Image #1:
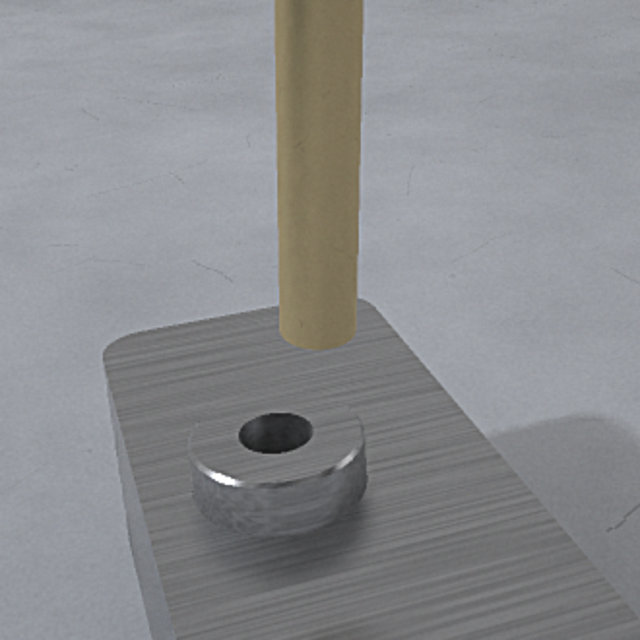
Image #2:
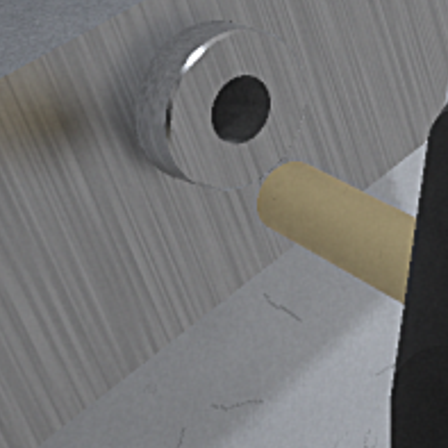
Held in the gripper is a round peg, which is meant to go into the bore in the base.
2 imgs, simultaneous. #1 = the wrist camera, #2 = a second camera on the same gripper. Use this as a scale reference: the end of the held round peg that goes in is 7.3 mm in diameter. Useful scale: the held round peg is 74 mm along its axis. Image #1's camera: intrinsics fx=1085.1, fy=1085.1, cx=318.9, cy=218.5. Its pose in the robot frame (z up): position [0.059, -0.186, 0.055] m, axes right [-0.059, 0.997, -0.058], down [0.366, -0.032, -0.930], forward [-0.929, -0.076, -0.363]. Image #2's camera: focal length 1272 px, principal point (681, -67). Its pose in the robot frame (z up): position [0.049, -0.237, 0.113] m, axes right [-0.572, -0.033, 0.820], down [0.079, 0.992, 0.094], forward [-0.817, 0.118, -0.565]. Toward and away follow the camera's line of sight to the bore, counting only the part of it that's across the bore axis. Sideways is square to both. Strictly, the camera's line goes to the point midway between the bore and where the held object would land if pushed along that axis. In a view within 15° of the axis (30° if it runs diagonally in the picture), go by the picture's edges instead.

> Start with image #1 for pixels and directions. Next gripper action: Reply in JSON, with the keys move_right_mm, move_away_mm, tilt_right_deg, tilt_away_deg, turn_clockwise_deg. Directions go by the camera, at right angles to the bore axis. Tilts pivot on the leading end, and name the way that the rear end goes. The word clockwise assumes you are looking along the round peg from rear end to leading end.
{"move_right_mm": -4.9, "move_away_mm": 5.6, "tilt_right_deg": -3, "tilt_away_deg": 6, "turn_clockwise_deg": 0}
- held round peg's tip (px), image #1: (318, 328)
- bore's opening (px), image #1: (275, 432)
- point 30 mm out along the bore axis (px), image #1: (252, 157)
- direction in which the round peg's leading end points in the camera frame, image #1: [0.00, 0.89, 0.46]
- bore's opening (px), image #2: (241, 109)
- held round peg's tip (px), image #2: (288, 195)
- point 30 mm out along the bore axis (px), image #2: (431, 162)
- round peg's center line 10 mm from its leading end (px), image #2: (346, 226)
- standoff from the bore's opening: 14.6 mm
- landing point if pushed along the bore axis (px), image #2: (202, 167)
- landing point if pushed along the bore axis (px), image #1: (326, 459)
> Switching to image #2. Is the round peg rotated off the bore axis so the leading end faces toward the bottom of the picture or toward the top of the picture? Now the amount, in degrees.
6° up
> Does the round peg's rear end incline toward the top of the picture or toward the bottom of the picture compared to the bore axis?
down
